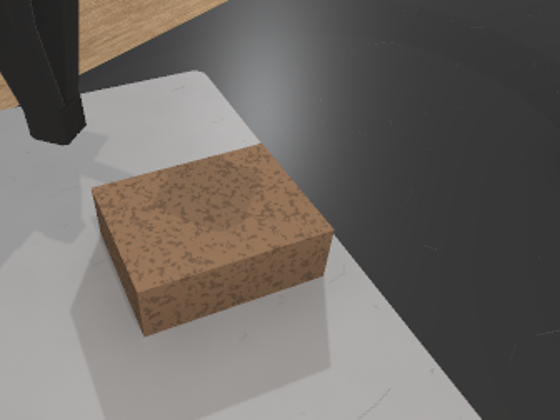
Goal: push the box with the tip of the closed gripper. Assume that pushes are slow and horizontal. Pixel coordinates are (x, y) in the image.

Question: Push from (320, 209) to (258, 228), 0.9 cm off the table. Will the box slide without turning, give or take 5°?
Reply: Yes.
